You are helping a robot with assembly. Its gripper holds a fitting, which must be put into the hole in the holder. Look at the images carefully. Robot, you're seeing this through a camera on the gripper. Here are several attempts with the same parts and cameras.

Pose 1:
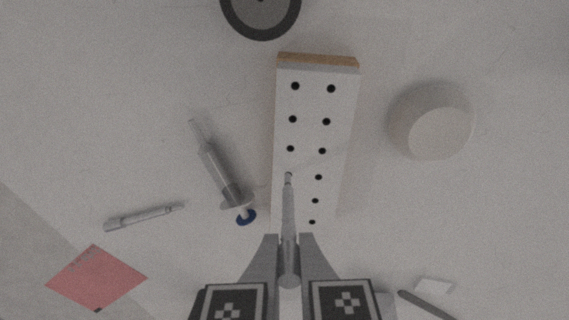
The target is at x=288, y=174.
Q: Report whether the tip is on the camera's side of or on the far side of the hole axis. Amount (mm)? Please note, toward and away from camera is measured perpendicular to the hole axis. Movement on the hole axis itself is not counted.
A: 1 mm to the camera's side
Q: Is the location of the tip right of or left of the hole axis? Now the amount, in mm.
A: 0 mm
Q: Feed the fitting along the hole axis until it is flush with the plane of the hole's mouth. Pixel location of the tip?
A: x=287, y=172
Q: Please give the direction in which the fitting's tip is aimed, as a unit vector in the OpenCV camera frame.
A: [-0.01, -0.52, 0.86]

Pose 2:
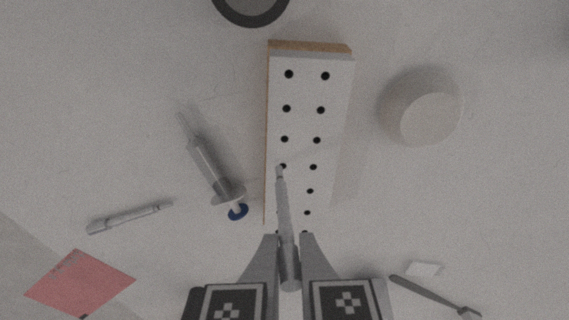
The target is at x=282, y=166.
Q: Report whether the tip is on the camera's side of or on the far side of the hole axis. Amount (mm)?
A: 1 mm to the camera's side
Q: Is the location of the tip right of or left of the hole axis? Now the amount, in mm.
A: 2 mm left
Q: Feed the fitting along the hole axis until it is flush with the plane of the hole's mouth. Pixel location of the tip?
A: x=278, y=164
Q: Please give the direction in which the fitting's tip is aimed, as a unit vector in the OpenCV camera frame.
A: [-0.09, -0.61, 0.78]

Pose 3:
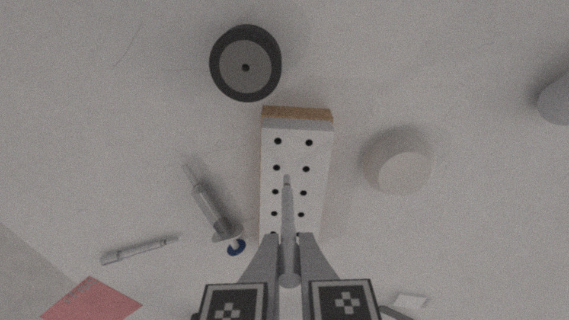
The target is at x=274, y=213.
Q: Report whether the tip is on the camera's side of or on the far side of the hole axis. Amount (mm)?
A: 32 mm to the camera's side
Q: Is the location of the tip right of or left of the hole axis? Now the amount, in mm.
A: 7 mm right
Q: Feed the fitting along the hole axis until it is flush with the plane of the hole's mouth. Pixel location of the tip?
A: x=286, y=169
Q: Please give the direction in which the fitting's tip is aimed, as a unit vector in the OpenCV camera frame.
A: [-0.02, -0.50, 0.86]

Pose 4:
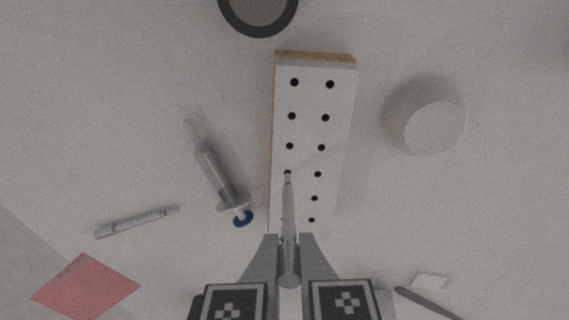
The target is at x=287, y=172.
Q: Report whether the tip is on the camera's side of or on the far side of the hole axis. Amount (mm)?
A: 0 mm
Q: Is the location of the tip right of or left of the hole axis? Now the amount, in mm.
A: 0 mm
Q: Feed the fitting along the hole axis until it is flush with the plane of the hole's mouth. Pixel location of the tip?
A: x=287, y=172
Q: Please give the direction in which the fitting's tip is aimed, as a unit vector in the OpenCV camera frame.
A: [-0.01, -0.52, 0.86]
